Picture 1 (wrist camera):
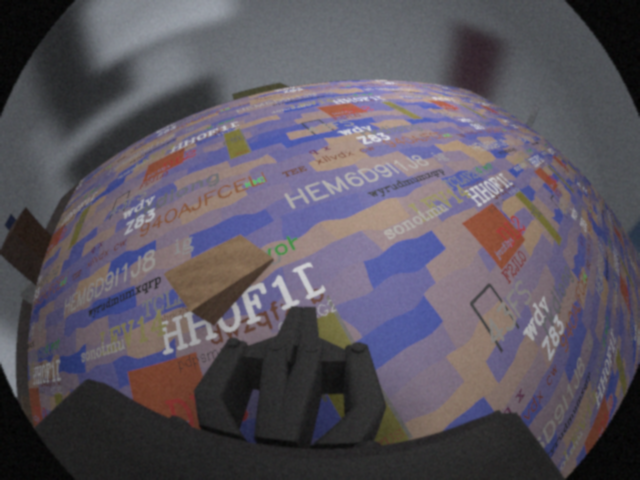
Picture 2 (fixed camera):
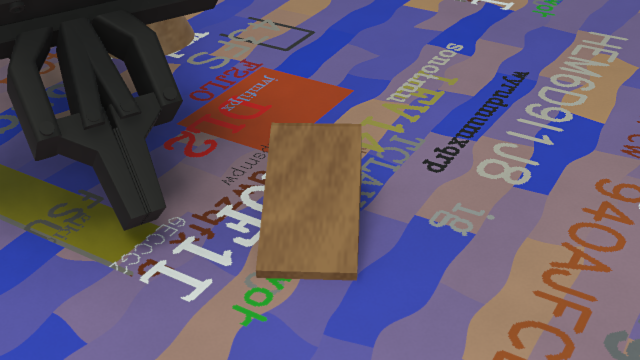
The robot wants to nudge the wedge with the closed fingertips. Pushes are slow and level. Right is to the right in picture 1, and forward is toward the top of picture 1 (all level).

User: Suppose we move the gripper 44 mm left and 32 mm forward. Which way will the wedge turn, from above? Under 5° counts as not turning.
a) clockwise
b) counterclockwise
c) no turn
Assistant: b

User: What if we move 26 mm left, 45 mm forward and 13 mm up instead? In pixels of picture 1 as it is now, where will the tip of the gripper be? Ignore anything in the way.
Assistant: (258, 234)

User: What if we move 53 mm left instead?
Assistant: (207, 314)

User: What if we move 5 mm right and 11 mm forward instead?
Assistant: (314, 300)
